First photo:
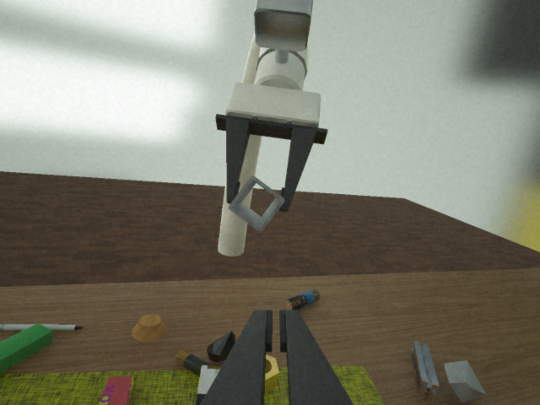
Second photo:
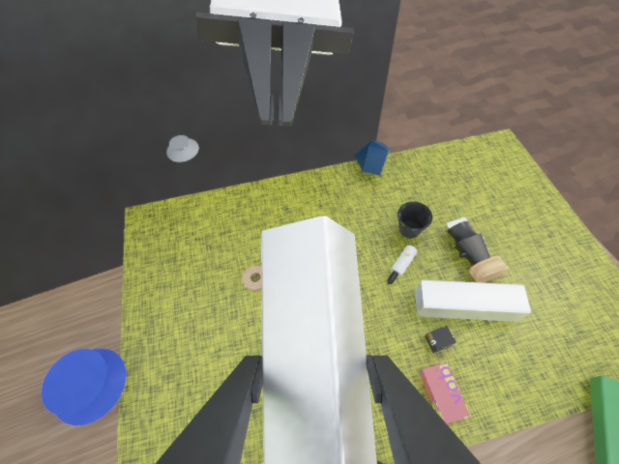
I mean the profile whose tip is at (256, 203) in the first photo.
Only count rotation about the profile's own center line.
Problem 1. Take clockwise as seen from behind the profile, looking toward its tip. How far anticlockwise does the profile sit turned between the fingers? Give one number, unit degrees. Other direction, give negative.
29

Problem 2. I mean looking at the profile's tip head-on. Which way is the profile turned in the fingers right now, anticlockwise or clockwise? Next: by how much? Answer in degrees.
clockwise, 29 degrees

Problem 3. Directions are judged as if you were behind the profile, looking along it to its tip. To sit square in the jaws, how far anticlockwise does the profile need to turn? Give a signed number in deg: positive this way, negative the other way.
-29
